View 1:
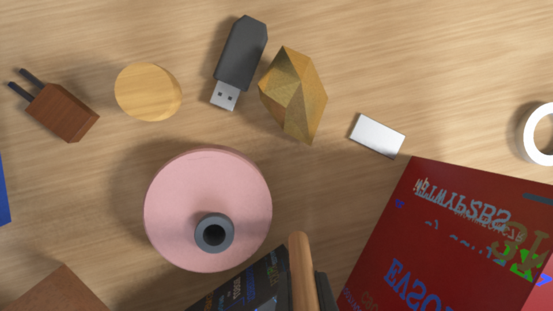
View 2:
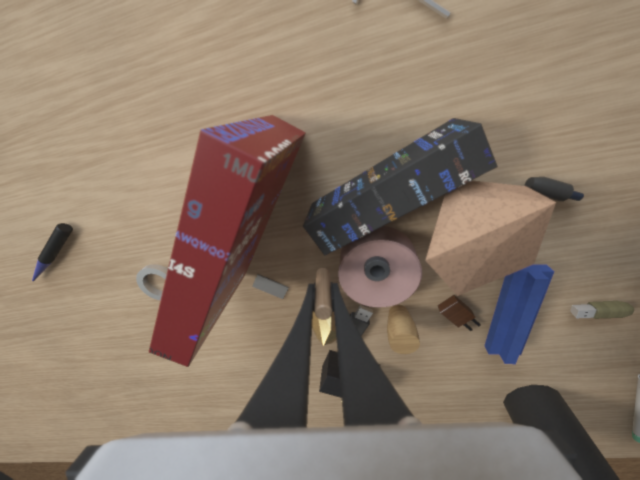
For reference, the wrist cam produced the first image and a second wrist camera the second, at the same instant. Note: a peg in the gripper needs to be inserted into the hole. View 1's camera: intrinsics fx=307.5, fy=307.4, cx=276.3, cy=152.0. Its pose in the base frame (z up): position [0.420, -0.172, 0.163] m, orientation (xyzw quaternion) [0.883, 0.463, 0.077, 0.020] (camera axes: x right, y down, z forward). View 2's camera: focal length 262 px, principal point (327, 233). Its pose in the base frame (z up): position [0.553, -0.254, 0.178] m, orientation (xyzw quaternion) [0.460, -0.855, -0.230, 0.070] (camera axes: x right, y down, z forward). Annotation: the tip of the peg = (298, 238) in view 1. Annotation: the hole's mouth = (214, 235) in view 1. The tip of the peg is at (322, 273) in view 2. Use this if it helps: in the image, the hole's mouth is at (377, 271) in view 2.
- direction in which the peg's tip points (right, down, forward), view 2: [-0.02, -0.27, 0.96]
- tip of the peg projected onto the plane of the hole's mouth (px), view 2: (323, 267)
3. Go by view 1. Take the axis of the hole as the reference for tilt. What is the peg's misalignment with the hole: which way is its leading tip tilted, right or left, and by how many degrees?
Right, 8 degrees
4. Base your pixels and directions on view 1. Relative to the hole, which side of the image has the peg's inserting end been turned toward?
Right
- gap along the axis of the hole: 6.4 mm
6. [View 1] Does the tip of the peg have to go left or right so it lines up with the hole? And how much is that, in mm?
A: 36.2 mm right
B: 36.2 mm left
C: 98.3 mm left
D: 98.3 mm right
B
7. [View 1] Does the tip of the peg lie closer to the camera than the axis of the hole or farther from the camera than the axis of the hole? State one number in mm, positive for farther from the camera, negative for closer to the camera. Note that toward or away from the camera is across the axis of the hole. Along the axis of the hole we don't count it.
5.1
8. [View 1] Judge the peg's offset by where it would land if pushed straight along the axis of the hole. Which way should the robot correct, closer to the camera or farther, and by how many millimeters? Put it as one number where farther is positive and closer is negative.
-5.1 mm
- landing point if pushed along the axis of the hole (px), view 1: (295, 233)
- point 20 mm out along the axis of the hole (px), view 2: (379, 290)
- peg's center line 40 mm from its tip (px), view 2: (323, 305)
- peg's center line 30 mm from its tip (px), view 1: (303, 288)
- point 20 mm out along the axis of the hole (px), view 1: (209, 254)
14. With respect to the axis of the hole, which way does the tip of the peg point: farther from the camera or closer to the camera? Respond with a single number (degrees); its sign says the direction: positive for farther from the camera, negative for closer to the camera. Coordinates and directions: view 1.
-11
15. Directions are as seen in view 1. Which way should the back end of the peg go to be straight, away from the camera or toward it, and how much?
Toward the camera, 11 degrees.
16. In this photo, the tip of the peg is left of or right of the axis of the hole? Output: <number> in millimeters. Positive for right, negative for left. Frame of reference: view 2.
-36.5
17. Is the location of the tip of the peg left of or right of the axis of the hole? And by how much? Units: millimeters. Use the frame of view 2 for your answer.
left, 36.5 mm
